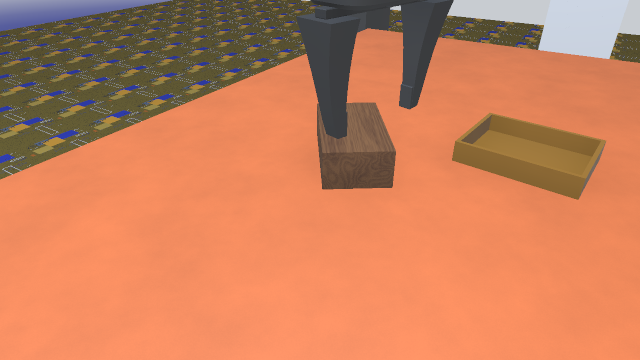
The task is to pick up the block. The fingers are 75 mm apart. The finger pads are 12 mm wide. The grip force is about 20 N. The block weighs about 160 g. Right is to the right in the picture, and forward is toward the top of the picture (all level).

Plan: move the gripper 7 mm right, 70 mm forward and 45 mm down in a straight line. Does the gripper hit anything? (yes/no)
yes
